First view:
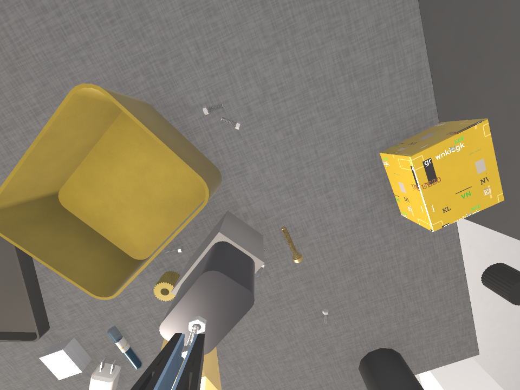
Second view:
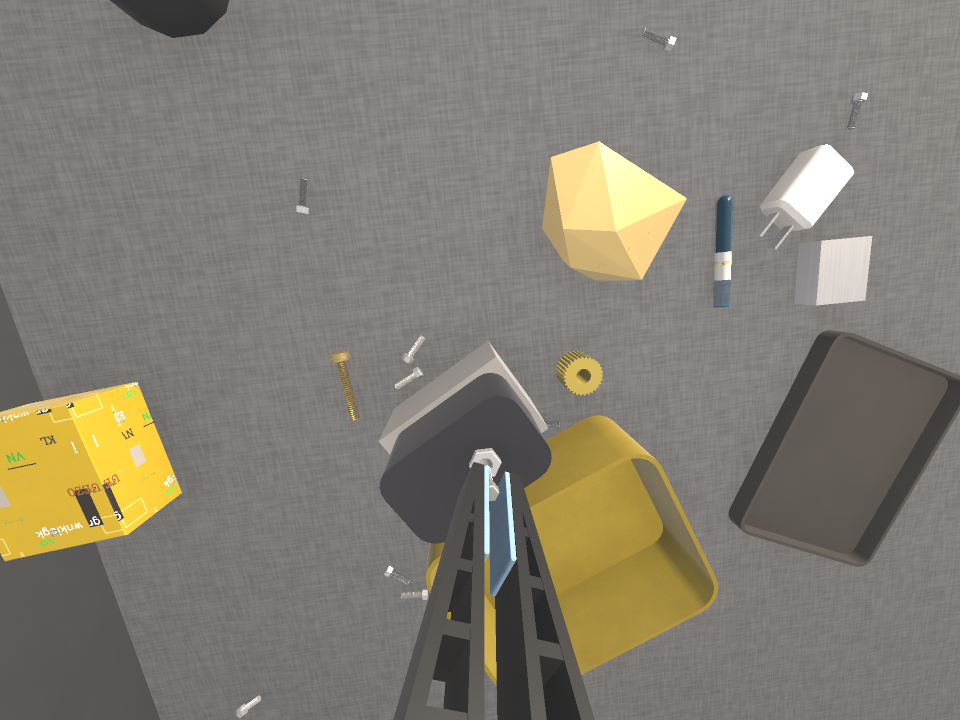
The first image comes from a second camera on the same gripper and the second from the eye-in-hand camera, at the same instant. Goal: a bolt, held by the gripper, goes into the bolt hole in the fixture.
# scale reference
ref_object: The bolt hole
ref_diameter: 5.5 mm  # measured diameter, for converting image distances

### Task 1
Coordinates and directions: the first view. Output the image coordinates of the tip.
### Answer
(195, 327)
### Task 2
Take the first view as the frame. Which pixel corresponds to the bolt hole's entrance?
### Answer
(196, 327)
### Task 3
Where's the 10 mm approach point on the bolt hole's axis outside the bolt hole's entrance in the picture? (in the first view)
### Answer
(192, 341)
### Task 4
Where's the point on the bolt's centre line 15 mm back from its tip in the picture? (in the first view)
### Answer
(188, 349)
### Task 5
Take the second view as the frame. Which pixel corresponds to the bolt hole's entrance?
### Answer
(485, 465)
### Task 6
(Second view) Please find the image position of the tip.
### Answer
(485, 469)
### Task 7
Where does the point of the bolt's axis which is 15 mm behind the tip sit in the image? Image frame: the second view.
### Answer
(488, 489)
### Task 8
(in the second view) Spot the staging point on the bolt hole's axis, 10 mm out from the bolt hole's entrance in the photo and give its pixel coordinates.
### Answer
(487, 477)
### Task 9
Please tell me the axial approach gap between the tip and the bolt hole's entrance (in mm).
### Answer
1.1 mm
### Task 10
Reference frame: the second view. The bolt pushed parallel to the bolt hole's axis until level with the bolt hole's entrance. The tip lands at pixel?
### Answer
(485, 467)
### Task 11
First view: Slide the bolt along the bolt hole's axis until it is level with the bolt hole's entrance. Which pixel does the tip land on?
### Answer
(196, 325)
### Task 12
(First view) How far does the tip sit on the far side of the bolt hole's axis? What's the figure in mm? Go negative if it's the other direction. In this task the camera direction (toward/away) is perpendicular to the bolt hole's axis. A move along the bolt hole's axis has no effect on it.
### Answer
-0.9
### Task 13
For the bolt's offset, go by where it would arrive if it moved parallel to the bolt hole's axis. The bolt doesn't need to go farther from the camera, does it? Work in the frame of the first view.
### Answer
Yes, it does.
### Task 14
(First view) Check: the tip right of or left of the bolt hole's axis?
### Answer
left
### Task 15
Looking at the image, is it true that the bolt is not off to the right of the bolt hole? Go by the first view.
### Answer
Yes
